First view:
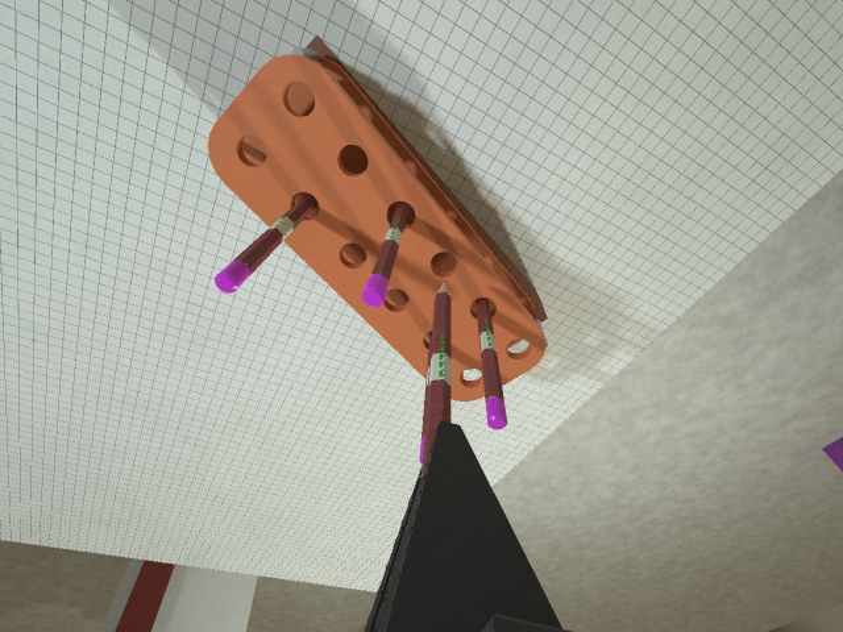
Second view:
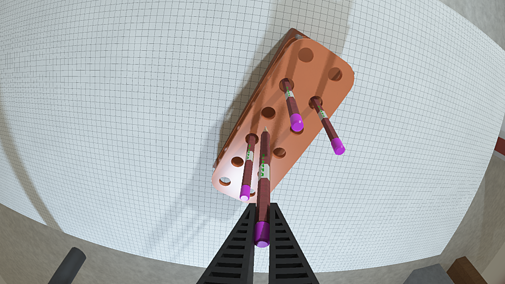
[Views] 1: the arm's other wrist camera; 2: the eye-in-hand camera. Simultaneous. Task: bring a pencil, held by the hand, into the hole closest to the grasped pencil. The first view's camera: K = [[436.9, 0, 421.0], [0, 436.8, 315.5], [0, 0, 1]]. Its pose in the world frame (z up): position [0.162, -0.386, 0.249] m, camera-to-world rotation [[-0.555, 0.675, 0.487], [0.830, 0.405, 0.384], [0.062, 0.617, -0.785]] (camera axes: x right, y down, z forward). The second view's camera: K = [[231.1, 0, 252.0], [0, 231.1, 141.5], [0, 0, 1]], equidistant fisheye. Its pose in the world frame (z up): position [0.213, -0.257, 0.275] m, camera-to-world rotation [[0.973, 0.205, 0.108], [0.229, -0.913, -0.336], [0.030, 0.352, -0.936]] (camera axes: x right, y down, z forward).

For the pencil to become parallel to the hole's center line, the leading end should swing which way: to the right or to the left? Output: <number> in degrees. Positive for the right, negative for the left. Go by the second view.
0.0
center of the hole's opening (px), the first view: (444, 264)
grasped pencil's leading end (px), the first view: (443, 283)
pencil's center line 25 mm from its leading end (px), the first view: (442, 310)
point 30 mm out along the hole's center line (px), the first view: (443, 291)
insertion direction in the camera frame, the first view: [0.06, -0.50, 0.86]
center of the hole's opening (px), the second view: (268, 113)
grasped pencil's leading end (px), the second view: (265, 126)
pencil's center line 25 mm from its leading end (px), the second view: (265, 141)
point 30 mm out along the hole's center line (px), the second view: (268, 127)
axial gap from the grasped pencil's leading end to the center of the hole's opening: 27 mm
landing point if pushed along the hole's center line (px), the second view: (265, 114)
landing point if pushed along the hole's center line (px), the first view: (444, 260)
